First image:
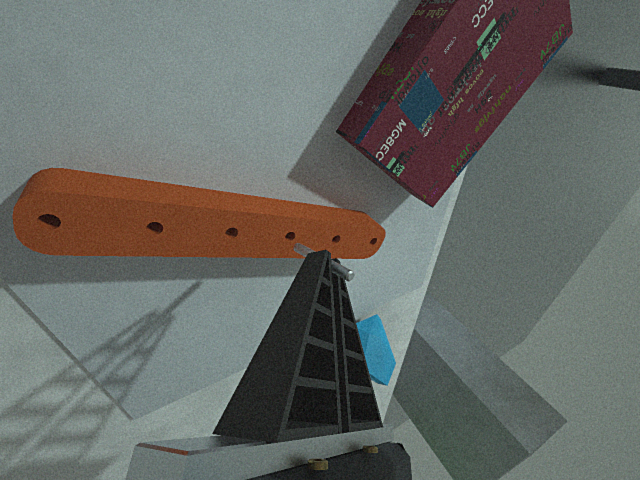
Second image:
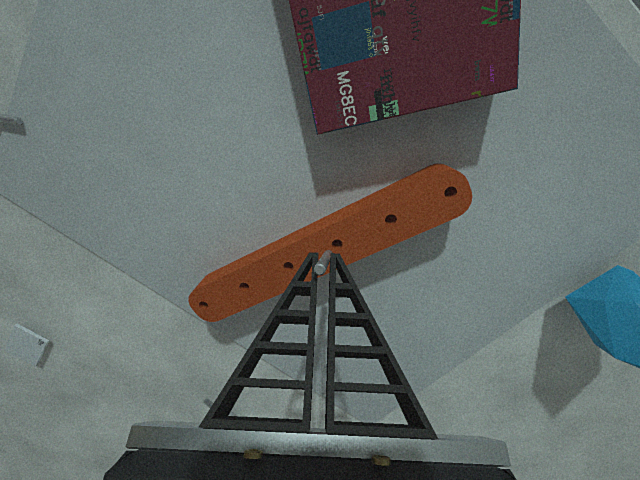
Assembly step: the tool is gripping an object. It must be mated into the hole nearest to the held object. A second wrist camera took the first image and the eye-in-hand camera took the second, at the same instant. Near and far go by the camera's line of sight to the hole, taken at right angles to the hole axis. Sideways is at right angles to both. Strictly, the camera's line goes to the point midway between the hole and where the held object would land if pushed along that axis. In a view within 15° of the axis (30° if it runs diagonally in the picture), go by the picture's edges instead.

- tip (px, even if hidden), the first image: [296, 246]
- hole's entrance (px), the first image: [290, 236]
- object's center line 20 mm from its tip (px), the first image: [325, 262]
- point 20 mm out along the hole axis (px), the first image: [308, 261]
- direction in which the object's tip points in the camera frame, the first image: [-0.63, -0.29, 0.72]
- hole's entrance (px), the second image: [337, 244]
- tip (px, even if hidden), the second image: [328, 254]
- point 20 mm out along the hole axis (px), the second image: [336, 263]
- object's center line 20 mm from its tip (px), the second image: [323, 262]
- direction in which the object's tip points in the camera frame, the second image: [0.12, -0.11, 0.99]
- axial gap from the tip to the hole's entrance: 12 mm
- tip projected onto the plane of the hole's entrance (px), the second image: [329, 243]
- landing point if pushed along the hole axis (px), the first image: [285, 232]

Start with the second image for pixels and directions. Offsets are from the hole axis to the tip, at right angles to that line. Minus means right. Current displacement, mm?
4 mm

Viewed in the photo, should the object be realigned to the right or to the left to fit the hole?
Right

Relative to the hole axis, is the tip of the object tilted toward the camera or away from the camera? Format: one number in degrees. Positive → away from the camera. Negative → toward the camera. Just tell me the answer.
17

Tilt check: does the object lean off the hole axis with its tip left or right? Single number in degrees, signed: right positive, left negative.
4
